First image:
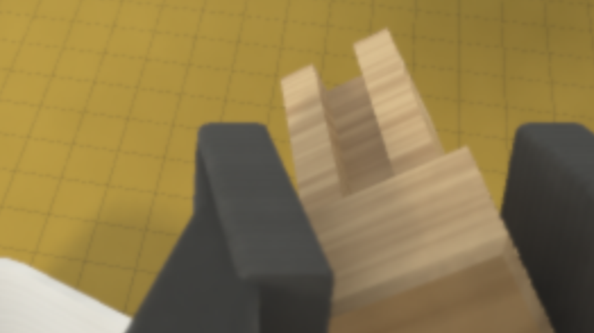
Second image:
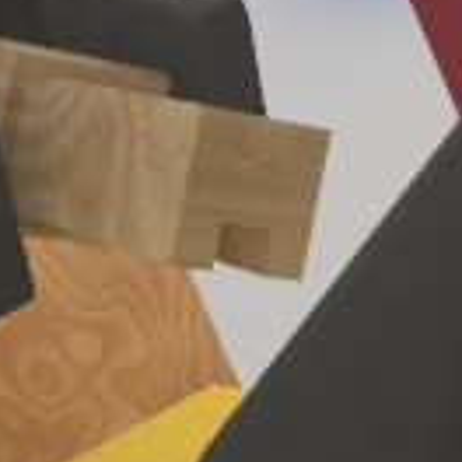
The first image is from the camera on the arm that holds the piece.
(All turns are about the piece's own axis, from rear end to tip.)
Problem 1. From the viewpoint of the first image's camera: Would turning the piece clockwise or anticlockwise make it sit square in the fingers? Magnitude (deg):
Clockwise, 31.5°
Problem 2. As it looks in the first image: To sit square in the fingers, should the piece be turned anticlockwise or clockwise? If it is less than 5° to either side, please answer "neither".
Clockwise
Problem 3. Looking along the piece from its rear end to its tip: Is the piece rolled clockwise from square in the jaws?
No
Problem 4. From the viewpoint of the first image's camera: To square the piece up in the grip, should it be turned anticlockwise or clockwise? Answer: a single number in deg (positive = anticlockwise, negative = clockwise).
-31.5
